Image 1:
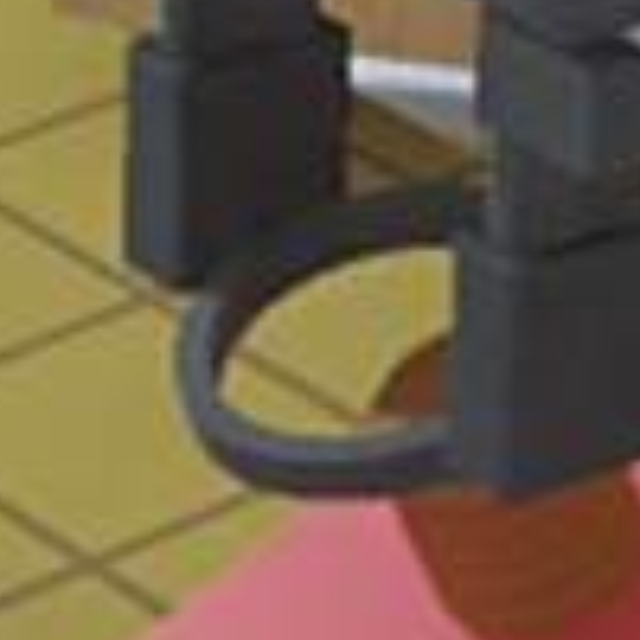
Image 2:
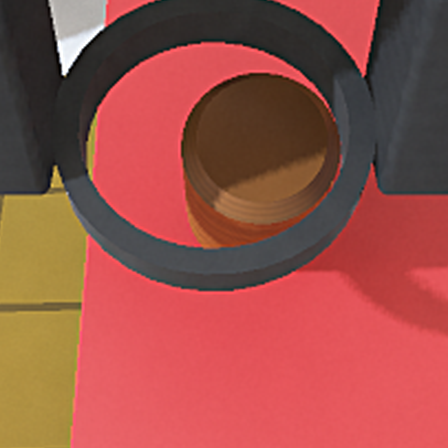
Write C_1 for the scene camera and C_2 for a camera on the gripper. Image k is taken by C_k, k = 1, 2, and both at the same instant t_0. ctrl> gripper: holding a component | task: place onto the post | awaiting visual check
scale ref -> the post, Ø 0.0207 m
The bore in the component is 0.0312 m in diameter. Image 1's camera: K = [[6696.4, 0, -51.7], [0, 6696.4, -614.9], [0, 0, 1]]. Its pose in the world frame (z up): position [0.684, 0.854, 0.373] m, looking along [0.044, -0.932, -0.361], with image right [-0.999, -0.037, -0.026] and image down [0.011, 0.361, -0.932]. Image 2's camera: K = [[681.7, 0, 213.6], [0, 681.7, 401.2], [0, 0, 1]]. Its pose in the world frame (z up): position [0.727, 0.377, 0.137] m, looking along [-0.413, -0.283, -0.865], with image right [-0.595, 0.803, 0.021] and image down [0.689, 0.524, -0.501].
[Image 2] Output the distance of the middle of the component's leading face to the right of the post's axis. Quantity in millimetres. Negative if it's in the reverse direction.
-5.8
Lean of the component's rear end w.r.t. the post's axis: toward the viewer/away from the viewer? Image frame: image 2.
away
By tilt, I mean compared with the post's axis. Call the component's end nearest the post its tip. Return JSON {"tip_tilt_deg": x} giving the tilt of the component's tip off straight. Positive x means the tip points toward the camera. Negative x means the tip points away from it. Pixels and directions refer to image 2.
{"tip_tilt_deg": 7}
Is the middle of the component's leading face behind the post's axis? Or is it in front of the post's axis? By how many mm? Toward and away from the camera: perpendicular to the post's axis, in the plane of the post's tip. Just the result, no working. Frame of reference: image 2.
in front, 3.1 mm
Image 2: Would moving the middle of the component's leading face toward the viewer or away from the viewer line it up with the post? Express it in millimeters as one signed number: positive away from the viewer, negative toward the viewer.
3.1
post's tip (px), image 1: (466, 389)
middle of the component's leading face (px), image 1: (392, 363)
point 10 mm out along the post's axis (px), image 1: (429, 308)
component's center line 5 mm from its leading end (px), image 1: (379, 319)
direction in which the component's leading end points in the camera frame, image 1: [0.27, 0.84, 0.47]
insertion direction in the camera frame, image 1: [0.36, 0.78, 0.52]
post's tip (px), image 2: (261, 139)
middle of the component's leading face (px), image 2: (214, 150)
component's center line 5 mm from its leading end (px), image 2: (214, 124)
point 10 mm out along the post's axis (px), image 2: (268, 94)
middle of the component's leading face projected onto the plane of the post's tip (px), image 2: (214, 159)
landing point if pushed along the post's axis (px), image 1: (401, 382)
